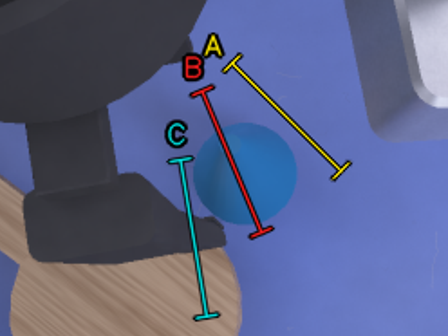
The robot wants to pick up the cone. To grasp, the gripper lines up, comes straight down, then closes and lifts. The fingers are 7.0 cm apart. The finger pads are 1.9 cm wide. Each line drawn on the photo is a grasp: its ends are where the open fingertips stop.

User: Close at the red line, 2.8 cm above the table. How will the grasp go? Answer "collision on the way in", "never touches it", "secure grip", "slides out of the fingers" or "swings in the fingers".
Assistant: secure grip
